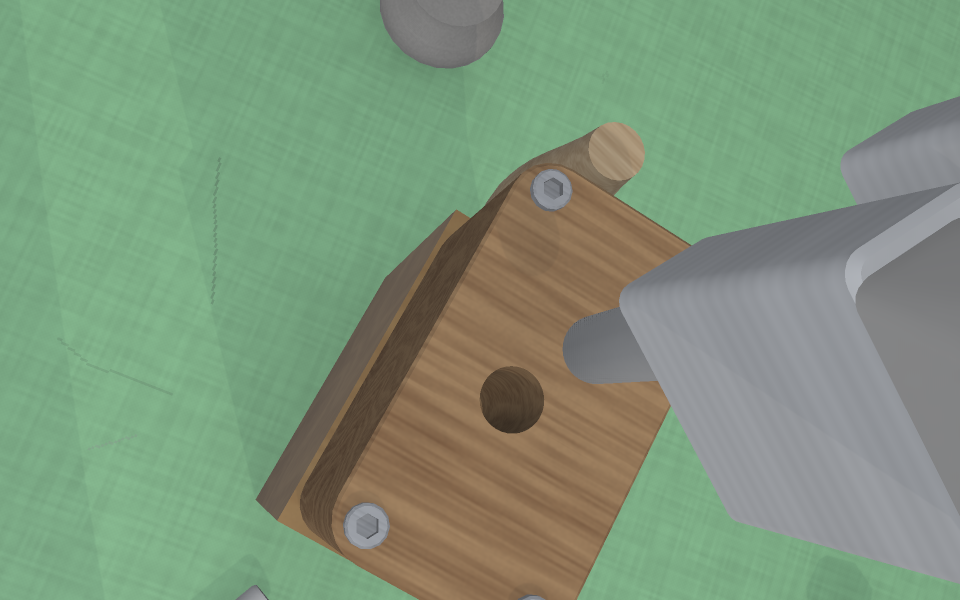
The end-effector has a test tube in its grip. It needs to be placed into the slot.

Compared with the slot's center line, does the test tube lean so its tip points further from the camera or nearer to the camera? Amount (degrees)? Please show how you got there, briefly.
Tip at (594, 349)
10 mm back along its center line: (614, 346)
If it were straight, that would be at (621, 342)
The difference has a component of 7.3 px nearer to the camera
At about 7.1 px/mm, that's 7.3 / 7.1 = 1.0 mm
Its back end leans asin(1.0 / 10) = 6° that way, so its tip points further from the camera
Answer: 6° further
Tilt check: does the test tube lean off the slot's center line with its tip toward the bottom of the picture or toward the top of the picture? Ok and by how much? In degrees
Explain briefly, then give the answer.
Tip at (594, 349)
10 mm back along its center line: (614, 346)
If it were straight, that would be at (621, 342)
The difference has a component of 2.0 px toward the bottom of the picture
At about 7.67 px/mm, that's 2.0 / 7.67 = 0.3 mm
Its back end leans asin(0.3 / 10) = 2° that way, so its tip points toward the top of the picture
Answer: 2° up
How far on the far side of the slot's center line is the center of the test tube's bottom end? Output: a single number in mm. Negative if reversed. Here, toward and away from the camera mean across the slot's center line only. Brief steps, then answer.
Tip at (594, 349), slot at (512, 399)
Gap along the axis ≈ 15.6 mm
Pushed straight in, it lands at (557, 359)
Its miss has a component of 53.3 px further from the camera
Scale that way ≈ 6.22 px/mm
Offset = 53.3 / 6.22 = 8.6 mm
Answer: 8.6
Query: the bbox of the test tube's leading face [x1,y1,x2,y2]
[564, 319, 623, 380]
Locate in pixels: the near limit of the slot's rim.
(480, 406)
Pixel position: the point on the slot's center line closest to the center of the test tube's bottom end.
(544, 394)
